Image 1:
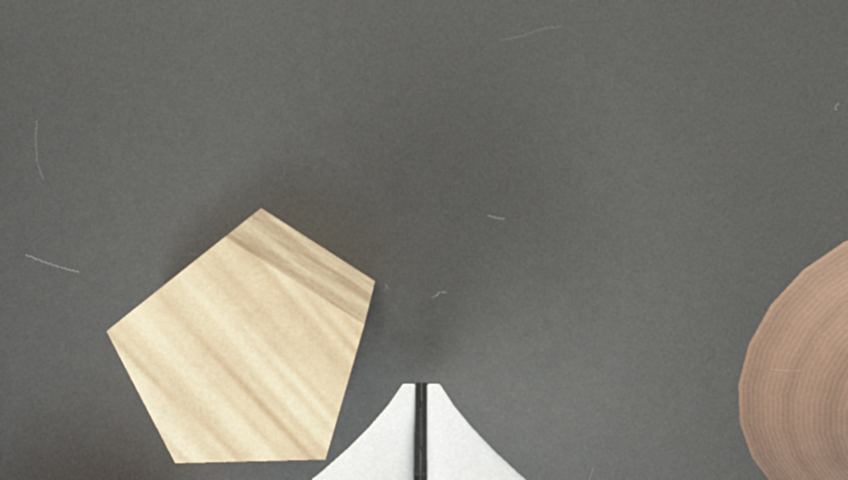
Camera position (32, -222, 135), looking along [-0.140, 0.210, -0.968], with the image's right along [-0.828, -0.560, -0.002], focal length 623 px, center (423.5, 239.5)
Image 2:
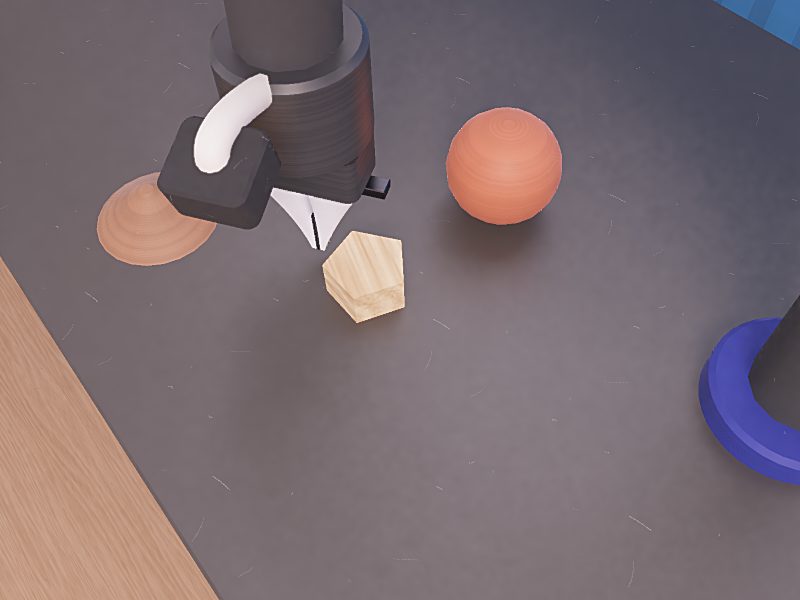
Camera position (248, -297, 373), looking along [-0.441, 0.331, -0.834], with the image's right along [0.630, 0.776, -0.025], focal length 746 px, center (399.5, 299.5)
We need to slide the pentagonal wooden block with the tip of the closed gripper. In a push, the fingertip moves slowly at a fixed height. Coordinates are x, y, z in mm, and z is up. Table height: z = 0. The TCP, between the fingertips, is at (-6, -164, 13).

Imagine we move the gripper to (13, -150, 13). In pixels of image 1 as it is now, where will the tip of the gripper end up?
(311, 411)

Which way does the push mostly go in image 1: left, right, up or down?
left

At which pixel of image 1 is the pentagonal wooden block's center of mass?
(257, 339)

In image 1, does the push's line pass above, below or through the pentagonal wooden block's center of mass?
Below it

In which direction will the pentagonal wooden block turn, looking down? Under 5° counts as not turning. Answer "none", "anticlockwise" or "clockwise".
clockwise
